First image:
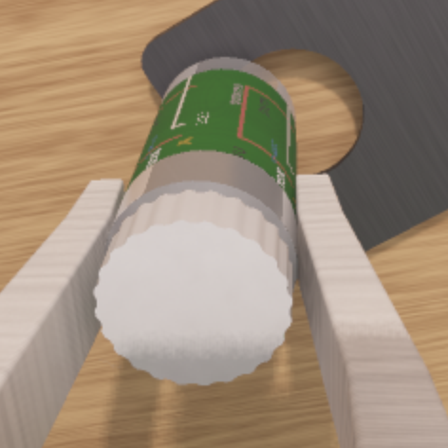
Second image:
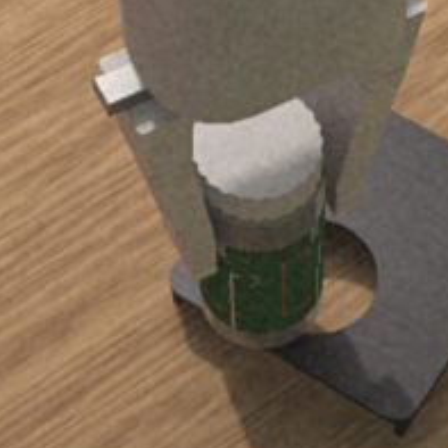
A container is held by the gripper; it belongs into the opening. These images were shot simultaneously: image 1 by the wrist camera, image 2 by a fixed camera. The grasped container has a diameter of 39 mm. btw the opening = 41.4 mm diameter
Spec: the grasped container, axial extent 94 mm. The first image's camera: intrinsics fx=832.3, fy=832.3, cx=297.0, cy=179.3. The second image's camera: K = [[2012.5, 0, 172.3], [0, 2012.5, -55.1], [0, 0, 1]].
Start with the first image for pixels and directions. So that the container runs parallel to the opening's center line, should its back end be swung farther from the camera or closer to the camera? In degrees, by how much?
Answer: 0.3° closer

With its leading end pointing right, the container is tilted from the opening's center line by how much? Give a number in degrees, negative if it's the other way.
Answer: 0.9
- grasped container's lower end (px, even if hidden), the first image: [228, 120]
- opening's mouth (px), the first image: [292, 117]
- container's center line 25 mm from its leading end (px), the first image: [221, 155]
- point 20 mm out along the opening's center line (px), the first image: [294, 144]
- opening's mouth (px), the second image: [313, 275]
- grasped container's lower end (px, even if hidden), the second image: [261, 294]
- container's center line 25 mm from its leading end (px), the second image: [260, 257]
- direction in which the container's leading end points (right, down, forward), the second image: [0.05, 0.60, 0.80]
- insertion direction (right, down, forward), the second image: [0.04, 0.61, 0.79]
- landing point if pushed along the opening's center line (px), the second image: [261, 297]
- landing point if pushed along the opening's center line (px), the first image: [228, 117]
